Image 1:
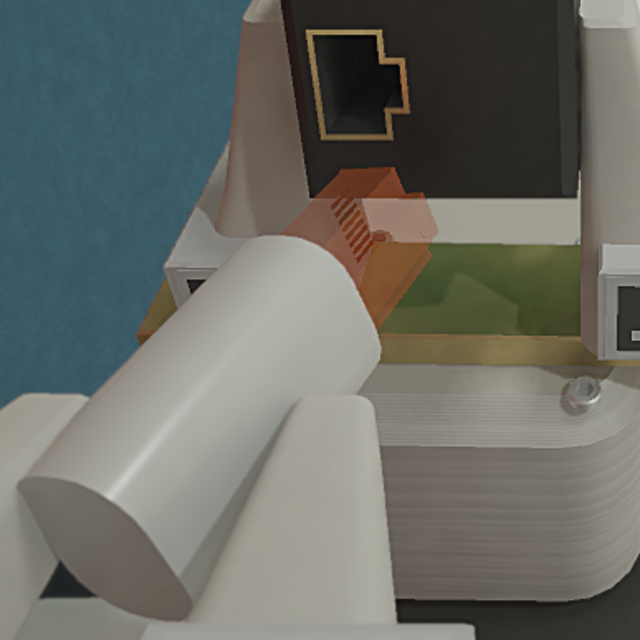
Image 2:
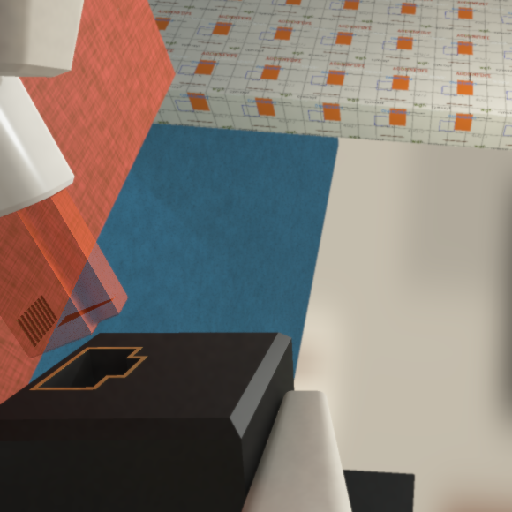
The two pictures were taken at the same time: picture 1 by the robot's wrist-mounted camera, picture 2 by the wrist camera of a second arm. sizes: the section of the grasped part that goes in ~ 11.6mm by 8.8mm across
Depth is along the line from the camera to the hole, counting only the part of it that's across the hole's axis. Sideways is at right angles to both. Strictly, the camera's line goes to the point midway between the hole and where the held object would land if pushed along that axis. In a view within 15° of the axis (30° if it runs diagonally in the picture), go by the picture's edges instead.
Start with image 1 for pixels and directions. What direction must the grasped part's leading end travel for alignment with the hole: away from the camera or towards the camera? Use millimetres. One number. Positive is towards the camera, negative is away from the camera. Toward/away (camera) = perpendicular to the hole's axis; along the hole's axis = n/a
6
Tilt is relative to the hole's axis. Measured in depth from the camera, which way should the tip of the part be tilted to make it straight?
Away from the camera
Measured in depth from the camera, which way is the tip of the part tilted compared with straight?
Toward the camera
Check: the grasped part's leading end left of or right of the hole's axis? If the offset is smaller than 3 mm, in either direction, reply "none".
Right
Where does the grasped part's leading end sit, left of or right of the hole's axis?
Right
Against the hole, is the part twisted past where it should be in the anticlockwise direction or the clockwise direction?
anticlockwise
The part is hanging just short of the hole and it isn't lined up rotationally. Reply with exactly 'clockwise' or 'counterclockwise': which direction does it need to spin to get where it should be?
clockwise
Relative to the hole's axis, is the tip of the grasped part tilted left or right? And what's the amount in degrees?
11° right
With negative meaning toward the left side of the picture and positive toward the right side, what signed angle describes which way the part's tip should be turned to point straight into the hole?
-11°
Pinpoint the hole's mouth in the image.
(350, 85)
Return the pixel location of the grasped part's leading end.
(388, 212)
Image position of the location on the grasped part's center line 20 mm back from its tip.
(282, 339)
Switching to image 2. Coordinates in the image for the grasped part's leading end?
(77, 324)
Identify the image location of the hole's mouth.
(91, 366)
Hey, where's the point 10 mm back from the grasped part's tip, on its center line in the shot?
(30, 249)
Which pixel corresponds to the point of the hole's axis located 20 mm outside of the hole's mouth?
(70, 227)
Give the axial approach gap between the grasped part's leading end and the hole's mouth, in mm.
10
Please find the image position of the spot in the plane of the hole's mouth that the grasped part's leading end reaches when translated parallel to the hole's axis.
(89, 404)
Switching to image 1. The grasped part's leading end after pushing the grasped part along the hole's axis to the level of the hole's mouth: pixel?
(407, 168)
